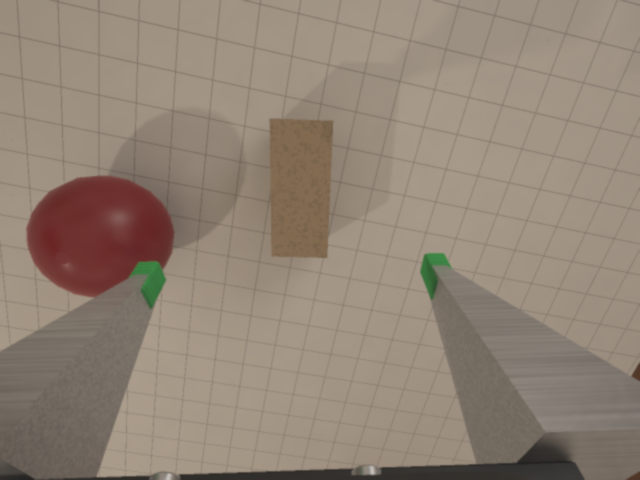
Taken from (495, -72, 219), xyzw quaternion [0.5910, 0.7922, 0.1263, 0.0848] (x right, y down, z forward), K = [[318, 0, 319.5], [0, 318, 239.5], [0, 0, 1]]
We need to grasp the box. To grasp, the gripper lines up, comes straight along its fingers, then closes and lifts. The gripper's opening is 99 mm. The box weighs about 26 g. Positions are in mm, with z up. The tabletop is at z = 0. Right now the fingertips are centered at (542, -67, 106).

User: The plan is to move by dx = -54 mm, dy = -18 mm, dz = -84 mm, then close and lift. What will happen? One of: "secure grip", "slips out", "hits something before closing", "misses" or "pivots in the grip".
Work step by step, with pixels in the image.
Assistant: Open fingertips: (211, 122) and (381, 118)
Their height above the table: 22 mm
Way in: clear.
The fingers overlap it by 21 mm from their tips.
Width at the pads: 33 mm
Once gripped, the pads press on it head-on.
Weight: about 26 g
Center of mass: (301, 187)
The pads can hold that.
Answer: secure grip

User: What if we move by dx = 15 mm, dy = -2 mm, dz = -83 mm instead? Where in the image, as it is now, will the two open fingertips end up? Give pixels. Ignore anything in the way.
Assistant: (215, 239) and (368, 235)

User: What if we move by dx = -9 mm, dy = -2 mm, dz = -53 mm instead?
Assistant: (207, 216) and (392, 211)

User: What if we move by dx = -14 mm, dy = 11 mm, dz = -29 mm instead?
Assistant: (220, 224) and (434, 218)

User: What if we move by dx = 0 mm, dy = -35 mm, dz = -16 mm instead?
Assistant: (97, 234) and (333, 227)

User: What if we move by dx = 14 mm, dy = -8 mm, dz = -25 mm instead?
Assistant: (164, 272) and (376, 265)

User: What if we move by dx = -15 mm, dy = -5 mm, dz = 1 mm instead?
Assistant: (153, 231) and (423, 223)

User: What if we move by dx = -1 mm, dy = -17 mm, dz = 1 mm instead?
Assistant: (118, 257) and (382, 249)

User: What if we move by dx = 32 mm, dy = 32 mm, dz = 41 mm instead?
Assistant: (192, 450) and (523, 438)
